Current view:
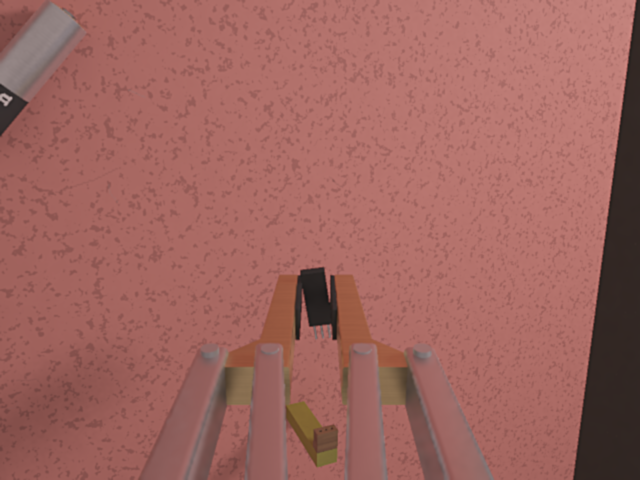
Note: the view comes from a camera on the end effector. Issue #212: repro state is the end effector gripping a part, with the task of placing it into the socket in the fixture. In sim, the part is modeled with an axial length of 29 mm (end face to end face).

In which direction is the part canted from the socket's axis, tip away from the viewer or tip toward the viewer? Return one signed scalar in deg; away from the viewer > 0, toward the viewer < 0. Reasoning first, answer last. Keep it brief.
If it were straight, the part would be seen about 64° from end-on
It's seen about 54° from end-on
Its tail end leans 64 - 54 = 10° toward the viewer, so its tip points away from the viewer
Final answer: +10

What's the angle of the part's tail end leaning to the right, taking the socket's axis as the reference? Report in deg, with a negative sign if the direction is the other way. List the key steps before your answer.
Tip at (323, 337)
20 mm back along its center line: (315, 291)
If it were straight, that would be at (324, 286)
The difference has a component of 8.7 px to the left
At about 2.81 px/mm, that's 8.7 / 2.81 = 3.1 mm
Its tail end leans asin(3.1 / 20) = 9° that way, so its tip points to the right
Final answer: -9

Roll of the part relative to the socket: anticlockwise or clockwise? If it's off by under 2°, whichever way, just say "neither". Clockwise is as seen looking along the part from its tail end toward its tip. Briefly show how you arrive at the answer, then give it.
Across its tip, its midline runs from (315, 338) to (331, 336)
Matched to the socket, that would run from (315, 340) to (330, 335)
So it's rolled about 24° clockwise
Final answer: Clockwise

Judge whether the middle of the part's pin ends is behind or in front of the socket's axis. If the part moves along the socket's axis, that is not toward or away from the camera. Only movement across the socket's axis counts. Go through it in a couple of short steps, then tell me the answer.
Tip at (323, 337), socket at (325, 429)
Gap along the axis ≈ 46.7 mm
Pushed straight in, it lands at (319, 447)
Its miss has a component of 18.1 px toward the viewer
Scale that way ≈ 1.58 px/mm
Offset = 18.1 / 1.58 = 11.5 mm
Final answer: In front
